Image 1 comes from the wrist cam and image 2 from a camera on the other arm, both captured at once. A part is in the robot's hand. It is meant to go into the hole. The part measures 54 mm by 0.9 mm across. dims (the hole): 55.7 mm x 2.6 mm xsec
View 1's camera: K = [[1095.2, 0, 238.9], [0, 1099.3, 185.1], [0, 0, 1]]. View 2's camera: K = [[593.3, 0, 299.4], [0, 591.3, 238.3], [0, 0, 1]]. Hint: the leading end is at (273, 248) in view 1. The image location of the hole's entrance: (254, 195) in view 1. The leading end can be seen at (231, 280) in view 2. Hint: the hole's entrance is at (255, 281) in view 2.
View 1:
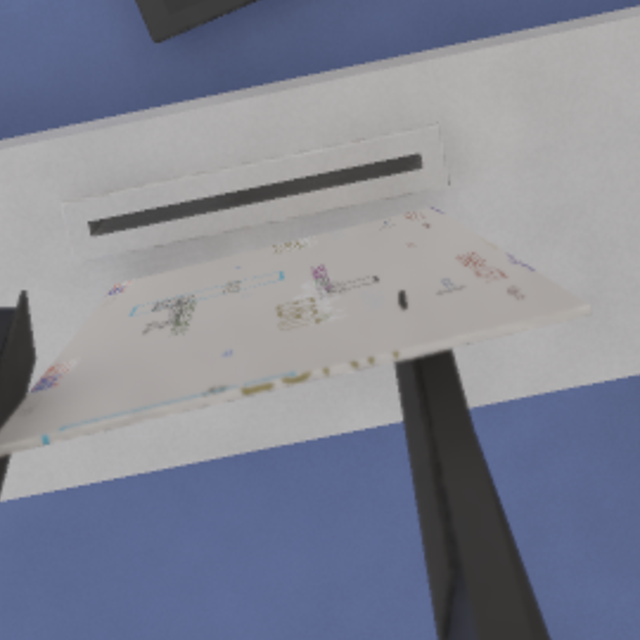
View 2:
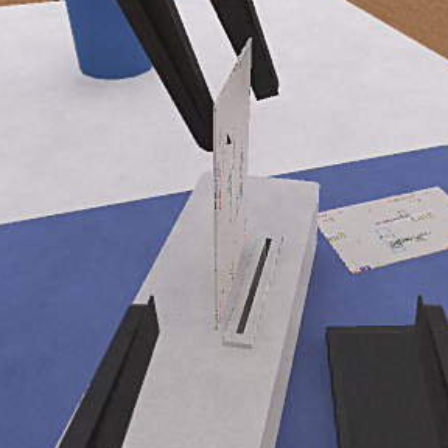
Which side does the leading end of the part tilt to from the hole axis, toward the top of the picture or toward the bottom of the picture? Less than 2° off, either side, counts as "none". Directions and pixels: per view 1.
down
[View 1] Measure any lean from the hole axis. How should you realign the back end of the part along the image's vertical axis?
Tilt it down
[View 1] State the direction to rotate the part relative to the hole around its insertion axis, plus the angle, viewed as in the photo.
clockwise, 2°
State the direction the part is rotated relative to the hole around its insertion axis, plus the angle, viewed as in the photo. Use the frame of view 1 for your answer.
counterclockwise, 2°
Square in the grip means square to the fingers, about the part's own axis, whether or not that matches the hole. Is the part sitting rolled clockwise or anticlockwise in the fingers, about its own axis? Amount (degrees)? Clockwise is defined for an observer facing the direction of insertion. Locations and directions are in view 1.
14° anticlockwise
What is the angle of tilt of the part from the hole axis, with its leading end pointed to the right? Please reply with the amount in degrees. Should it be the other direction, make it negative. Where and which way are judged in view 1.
1
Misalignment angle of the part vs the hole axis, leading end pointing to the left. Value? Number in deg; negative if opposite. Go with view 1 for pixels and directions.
-1
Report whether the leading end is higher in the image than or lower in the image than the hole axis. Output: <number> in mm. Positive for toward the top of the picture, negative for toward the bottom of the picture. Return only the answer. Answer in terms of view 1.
-8.7
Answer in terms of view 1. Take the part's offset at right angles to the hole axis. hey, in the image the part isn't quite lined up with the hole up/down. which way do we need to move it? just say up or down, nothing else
up
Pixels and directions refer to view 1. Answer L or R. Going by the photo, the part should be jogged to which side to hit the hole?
L
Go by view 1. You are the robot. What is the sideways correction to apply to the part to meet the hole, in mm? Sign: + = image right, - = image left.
-3.1 mm
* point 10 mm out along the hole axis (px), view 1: (255, 204)
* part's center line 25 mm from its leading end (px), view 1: (275, 272)
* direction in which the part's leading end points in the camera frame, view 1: [0.02, -0.08, 1.00]
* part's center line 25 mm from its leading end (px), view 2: (232, 229)
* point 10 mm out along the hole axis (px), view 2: (255, 261)
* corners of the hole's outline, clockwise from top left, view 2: (266, 238), (272, 238), (243, 334), (235, 333)
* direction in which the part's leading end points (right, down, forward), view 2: [-0.08, 0.78, 0.62]
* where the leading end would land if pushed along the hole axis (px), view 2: (231, 280)
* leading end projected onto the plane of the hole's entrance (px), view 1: (273, 247)
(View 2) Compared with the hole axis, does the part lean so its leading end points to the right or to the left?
left
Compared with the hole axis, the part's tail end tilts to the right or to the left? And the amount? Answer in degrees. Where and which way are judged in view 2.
3° right
